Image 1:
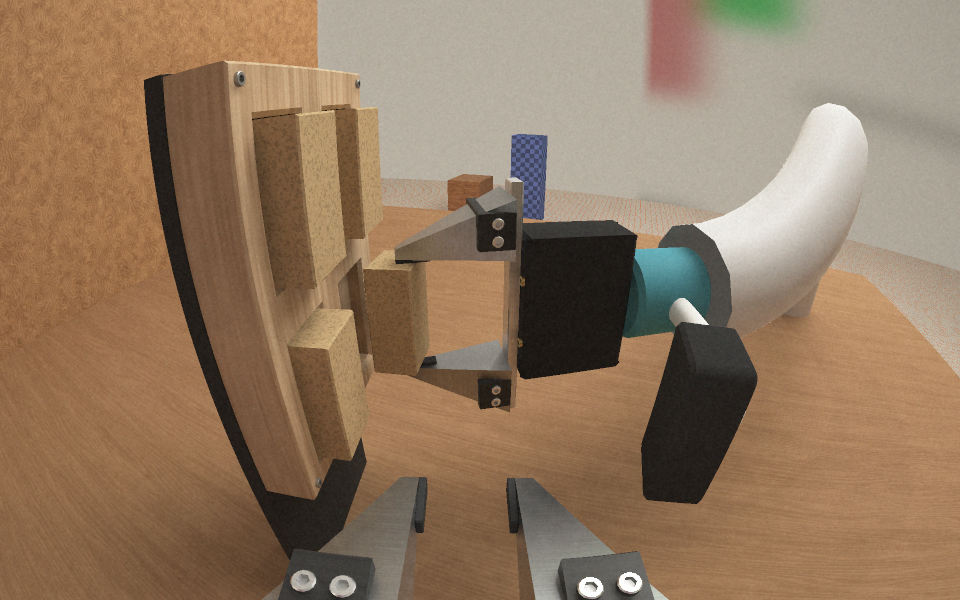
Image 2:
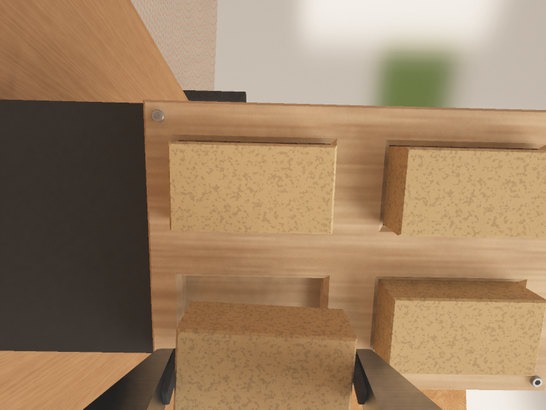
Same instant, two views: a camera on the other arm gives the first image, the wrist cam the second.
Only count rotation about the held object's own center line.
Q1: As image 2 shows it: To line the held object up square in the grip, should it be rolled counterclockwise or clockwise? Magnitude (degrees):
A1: counterclockwise, 3.0°

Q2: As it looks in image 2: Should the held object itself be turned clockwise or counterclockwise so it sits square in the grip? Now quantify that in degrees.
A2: counterclockwise, 3.0°

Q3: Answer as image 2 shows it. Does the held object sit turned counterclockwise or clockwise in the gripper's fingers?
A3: clockwise

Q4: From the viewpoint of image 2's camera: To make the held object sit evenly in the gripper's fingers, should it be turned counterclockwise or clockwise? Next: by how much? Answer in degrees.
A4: counterclockwise, 3.0°
